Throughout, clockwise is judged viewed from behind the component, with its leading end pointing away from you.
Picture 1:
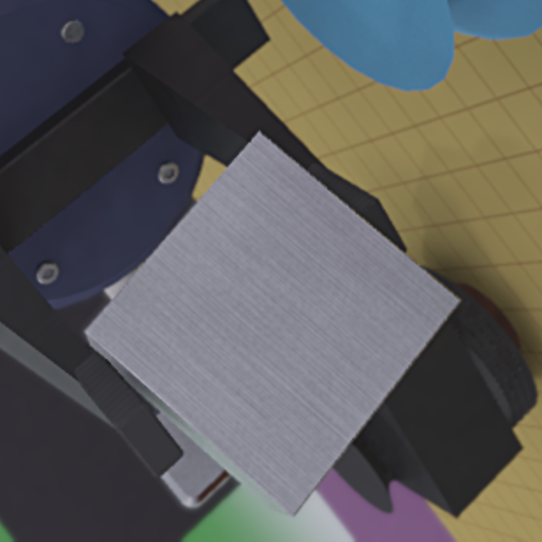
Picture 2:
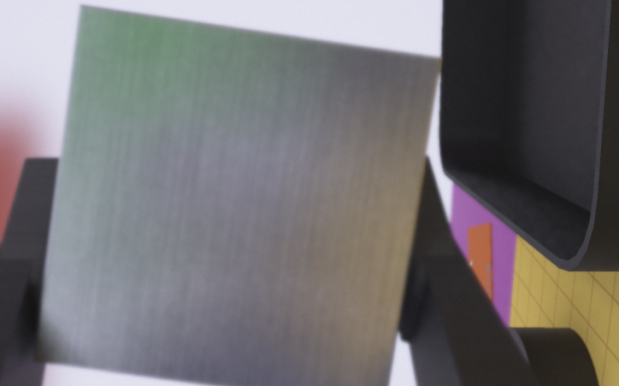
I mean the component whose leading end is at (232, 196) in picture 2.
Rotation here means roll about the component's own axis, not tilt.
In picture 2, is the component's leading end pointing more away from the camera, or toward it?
Away
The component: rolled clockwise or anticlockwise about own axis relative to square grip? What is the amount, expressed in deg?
Clockwise, 8.7°
